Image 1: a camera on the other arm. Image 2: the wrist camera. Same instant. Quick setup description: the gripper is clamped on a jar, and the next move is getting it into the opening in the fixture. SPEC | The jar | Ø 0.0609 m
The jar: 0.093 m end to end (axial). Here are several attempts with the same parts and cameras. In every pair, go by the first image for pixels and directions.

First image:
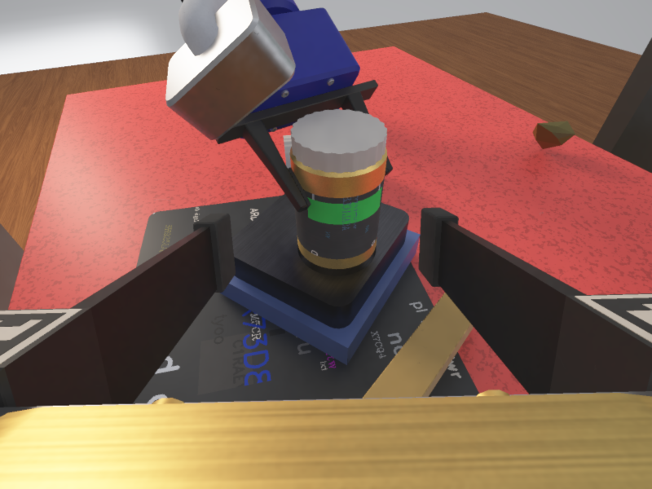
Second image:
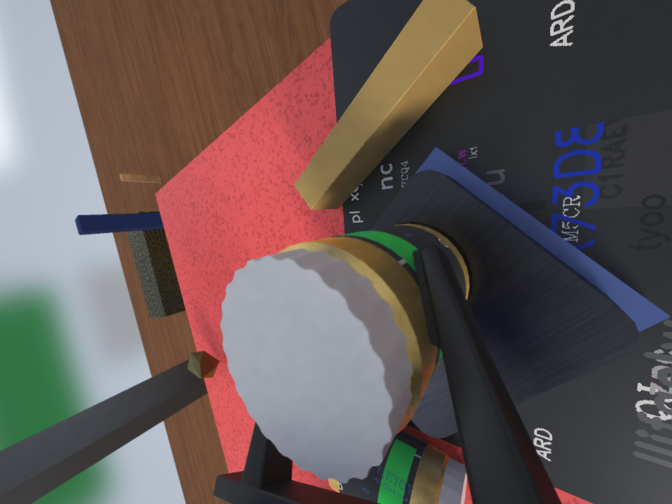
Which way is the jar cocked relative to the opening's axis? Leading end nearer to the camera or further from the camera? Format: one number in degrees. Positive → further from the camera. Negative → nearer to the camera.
0

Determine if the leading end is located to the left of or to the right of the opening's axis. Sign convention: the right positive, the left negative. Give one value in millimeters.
0.0

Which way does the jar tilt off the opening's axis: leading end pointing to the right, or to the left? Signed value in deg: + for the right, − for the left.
0
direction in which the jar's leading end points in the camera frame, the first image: [0.01, 0.72, 0.69]

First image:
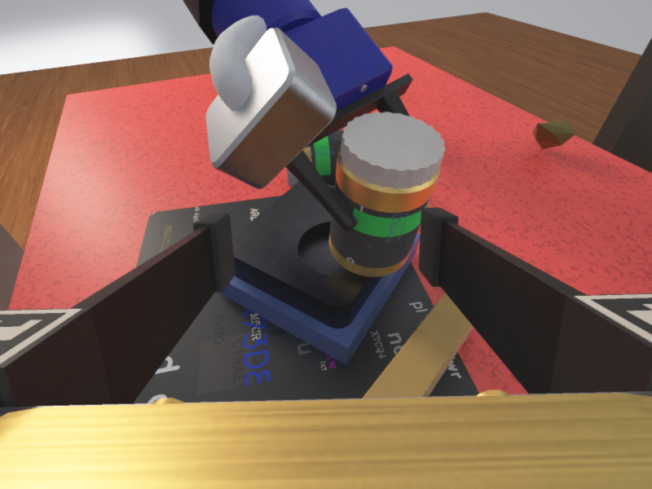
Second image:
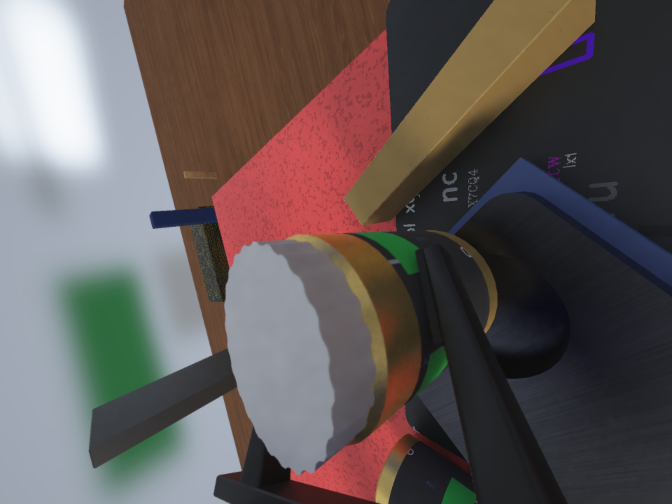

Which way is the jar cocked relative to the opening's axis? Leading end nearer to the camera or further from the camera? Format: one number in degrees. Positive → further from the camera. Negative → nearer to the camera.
5

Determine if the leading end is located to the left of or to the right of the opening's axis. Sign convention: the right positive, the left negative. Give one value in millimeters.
24.5

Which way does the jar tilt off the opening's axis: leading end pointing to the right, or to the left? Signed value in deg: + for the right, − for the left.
-5
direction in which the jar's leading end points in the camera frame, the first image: [-0.06, 0.65, 0.76]

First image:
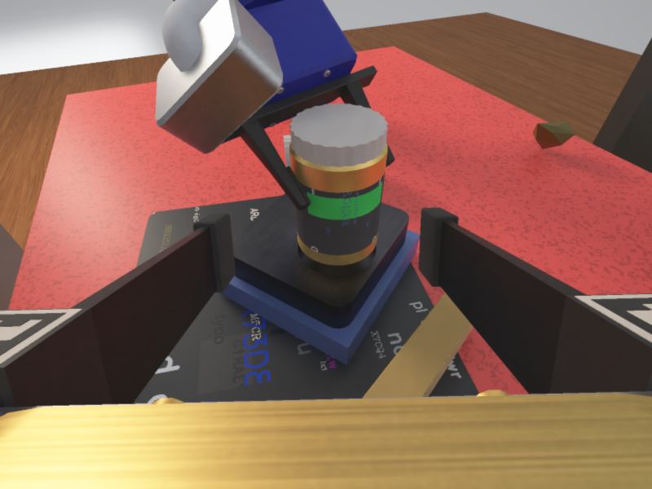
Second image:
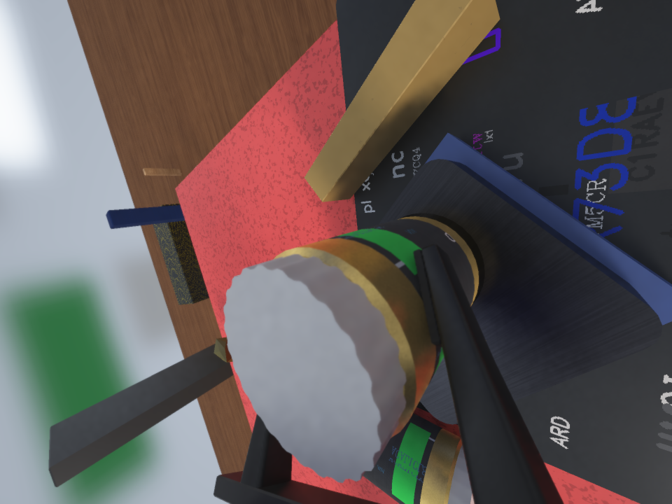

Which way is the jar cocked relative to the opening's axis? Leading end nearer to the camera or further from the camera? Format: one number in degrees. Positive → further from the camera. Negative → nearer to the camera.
0

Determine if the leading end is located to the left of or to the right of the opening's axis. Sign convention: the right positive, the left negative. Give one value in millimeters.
0.2

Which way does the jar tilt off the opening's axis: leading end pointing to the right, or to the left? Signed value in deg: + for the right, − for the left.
0
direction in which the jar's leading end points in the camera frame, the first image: [0.02, 0.72, 0.69]

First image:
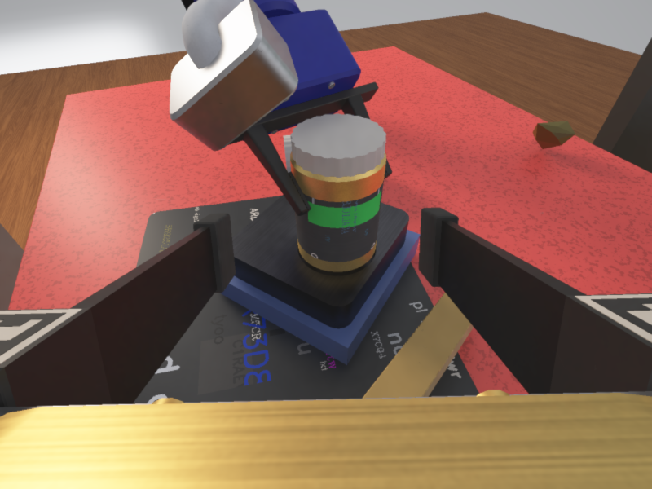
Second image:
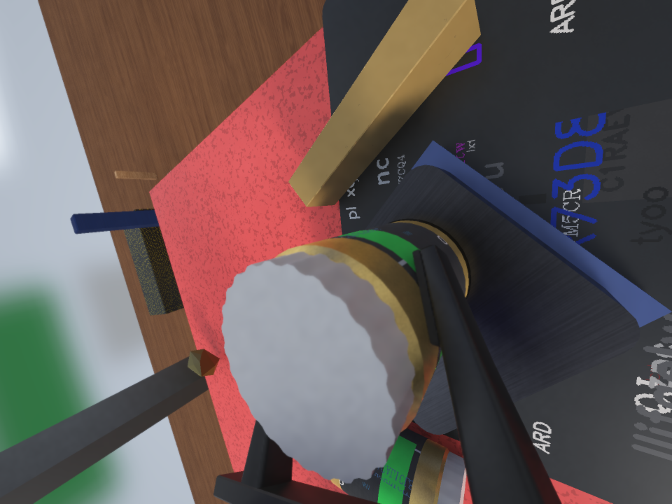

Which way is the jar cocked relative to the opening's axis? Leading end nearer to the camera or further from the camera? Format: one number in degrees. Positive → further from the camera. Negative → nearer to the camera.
0

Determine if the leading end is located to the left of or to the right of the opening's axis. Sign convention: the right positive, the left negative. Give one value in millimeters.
0.0

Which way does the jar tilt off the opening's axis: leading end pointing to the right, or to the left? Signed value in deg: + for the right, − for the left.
0
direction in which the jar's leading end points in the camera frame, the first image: [0.01, 0.72, 0.69]

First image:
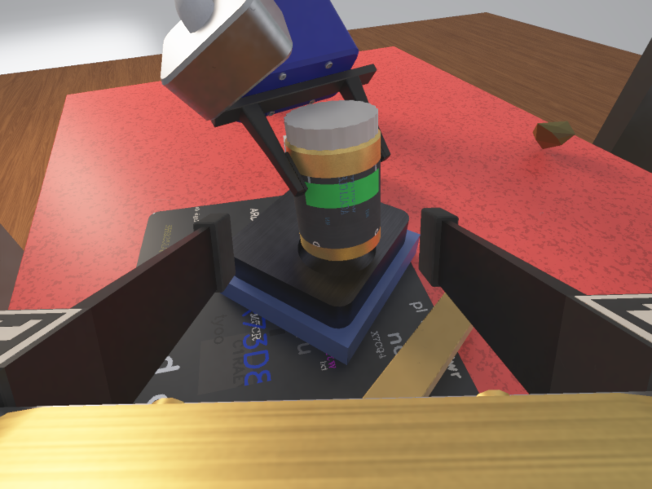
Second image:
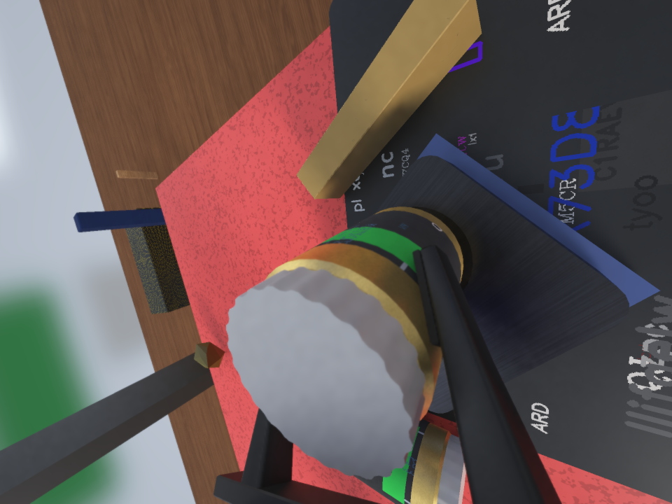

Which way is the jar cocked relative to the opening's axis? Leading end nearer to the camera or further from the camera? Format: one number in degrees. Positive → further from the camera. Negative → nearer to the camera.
-7

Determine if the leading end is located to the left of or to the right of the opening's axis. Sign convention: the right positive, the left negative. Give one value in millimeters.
2.7

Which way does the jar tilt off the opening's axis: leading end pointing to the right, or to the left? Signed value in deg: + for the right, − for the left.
5
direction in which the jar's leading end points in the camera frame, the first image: [0.09, 0.80, 0.59]
